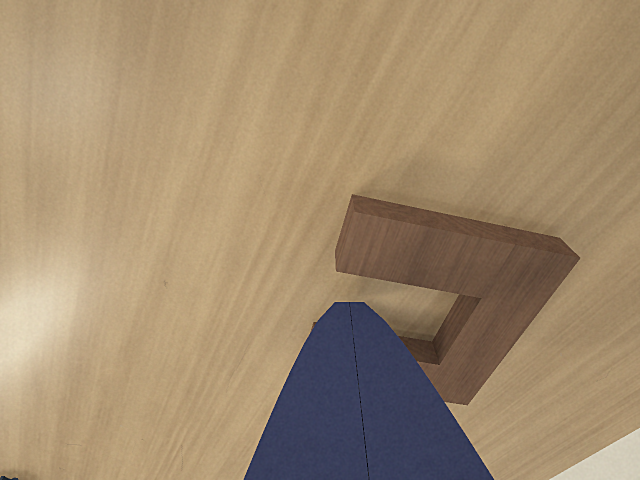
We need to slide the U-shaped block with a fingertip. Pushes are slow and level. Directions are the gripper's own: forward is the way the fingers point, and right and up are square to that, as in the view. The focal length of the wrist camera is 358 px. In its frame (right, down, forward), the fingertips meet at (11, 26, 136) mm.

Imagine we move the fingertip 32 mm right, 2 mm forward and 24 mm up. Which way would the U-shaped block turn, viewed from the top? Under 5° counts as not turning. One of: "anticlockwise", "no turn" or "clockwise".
clockwise

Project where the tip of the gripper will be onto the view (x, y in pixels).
(444, 257)

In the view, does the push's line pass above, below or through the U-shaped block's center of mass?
Above it

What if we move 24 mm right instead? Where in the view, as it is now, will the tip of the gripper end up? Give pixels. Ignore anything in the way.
(412, 309)
